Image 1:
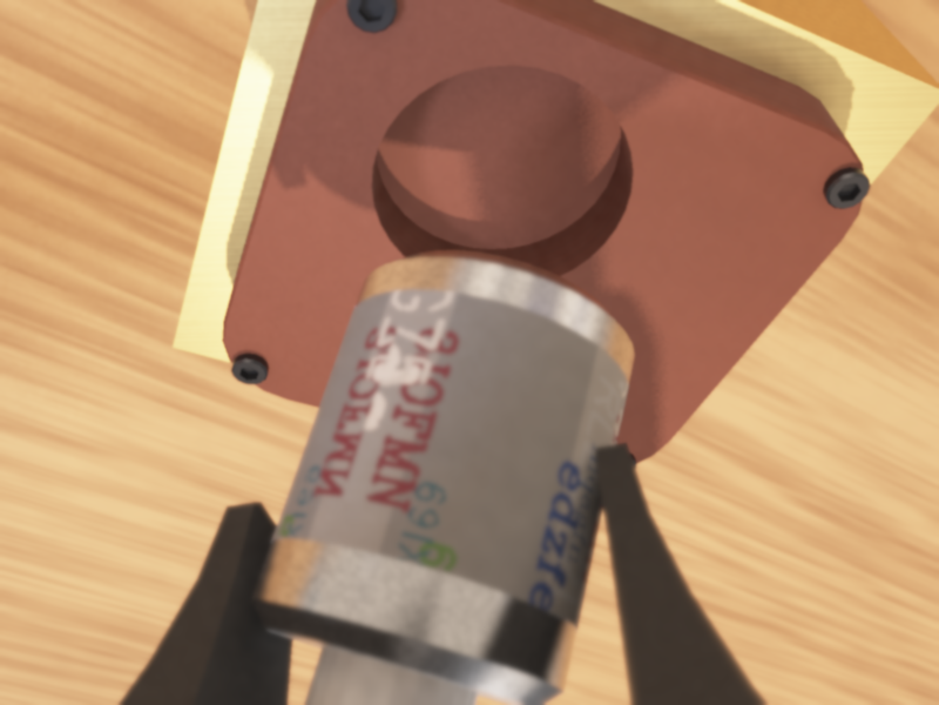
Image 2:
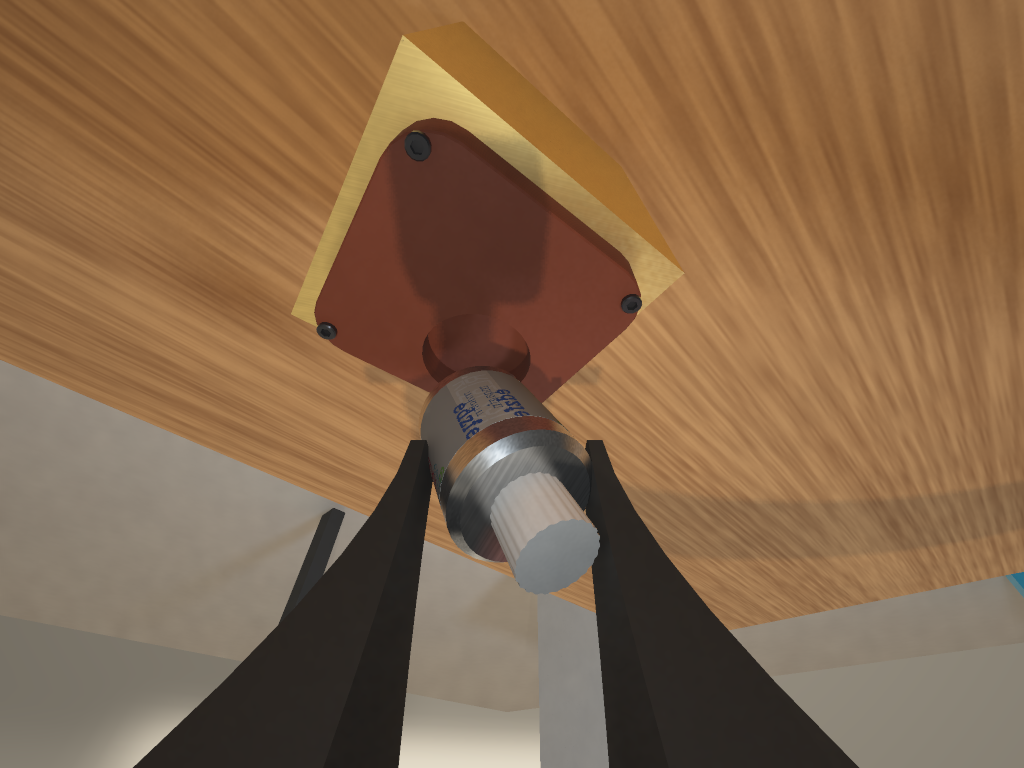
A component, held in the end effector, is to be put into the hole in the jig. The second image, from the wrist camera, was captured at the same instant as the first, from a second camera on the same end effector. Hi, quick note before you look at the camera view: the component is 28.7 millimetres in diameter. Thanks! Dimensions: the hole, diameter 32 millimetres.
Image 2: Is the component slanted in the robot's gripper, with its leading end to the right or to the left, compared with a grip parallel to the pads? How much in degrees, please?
21 degrees left
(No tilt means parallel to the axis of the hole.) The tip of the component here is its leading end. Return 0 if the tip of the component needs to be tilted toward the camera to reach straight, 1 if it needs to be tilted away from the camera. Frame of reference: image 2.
0
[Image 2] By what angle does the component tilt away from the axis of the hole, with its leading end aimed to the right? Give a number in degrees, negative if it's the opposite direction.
-18
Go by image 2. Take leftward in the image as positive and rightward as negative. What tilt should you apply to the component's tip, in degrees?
-18°
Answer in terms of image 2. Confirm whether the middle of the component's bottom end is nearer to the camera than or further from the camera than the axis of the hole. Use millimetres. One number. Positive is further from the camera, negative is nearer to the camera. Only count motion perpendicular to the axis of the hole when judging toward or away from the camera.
-0.5
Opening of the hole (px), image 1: (502, 189)
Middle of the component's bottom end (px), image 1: (499, 314)
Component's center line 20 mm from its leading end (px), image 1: (447, 498)
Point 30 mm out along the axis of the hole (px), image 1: (520, 358)
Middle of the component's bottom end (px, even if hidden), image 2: (475, 416)
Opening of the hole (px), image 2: (476, 359)
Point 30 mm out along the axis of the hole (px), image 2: (465, 439)
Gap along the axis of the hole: 22.7 mm
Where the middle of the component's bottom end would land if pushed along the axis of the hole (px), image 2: (482, 358)
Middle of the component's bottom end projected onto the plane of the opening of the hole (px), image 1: (489, 194)
